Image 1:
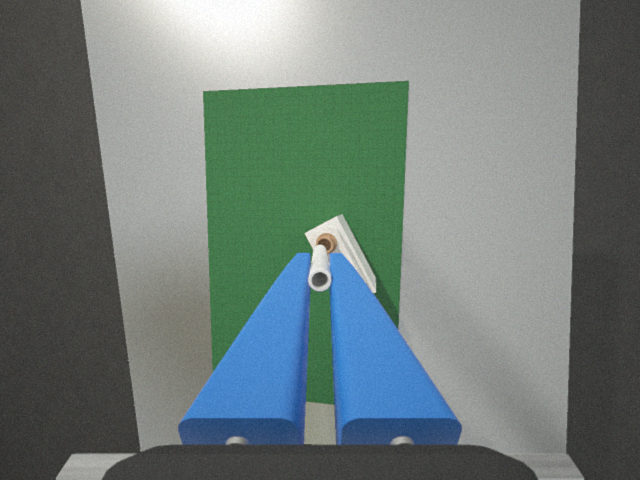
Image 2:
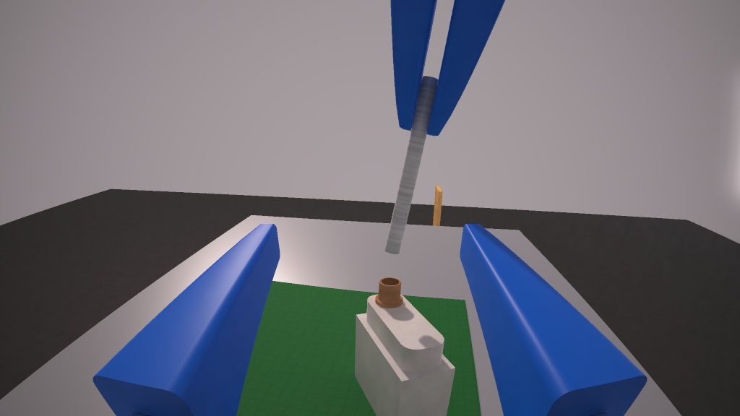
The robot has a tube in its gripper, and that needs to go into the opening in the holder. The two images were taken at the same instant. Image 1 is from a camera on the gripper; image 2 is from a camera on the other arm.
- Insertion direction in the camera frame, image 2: [-0.04, 0.97, 0.23]
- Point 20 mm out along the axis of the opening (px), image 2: (391, 253)
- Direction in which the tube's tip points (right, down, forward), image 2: [-0.20, 0.96, 0.21]
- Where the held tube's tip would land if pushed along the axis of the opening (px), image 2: (390, 282)
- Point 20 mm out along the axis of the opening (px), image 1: (320, 248)
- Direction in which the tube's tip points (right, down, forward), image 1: [0.00, -0.08, 1.00]
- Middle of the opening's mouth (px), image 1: (324, 245)
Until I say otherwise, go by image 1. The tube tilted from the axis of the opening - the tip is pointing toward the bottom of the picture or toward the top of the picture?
Down
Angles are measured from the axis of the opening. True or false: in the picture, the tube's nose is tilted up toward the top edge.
False
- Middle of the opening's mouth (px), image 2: (390, 281)
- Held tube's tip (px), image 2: (391, 251)
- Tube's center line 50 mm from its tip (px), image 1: (320, 259)
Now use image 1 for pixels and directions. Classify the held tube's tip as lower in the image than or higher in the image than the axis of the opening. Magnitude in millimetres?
Lower, 1 mm
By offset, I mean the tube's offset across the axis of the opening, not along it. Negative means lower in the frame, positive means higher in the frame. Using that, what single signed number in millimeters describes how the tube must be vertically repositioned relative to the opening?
+1 mm
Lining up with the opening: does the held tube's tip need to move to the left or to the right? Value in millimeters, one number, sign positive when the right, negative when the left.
0
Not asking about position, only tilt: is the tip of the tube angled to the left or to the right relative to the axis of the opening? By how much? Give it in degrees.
Left, 9 deg
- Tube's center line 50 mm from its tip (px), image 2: (409, 175)
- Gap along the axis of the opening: 22 mm
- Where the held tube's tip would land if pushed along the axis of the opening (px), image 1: (324, 247)
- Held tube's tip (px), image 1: (320, 251)
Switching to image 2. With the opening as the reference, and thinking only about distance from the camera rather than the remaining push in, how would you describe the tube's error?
Closer to the camera than the target
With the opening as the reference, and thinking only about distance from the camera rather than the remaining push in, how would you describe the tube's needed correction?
Further from the camera
